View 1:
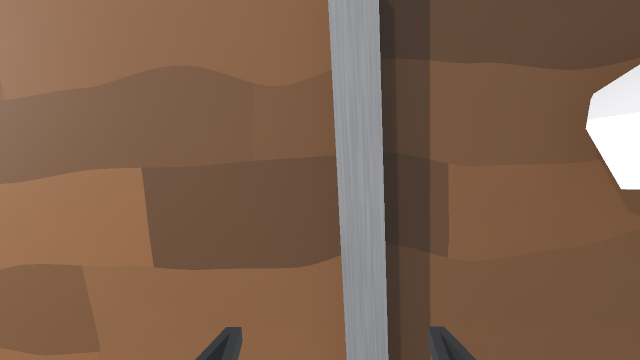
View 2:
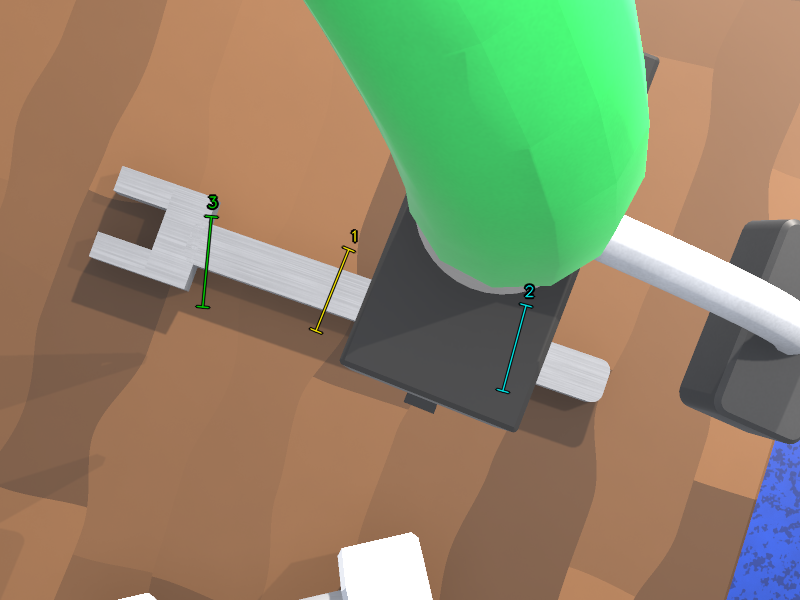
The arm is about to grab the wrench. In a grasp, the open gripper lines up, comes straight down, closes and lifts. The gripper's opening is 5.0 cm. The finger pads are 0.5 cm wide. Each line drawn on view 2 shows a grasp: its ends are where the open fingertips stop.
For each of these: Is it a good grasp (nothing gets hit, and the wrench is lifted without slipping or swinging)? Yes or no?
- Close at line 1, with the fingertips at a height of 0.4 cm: Yes
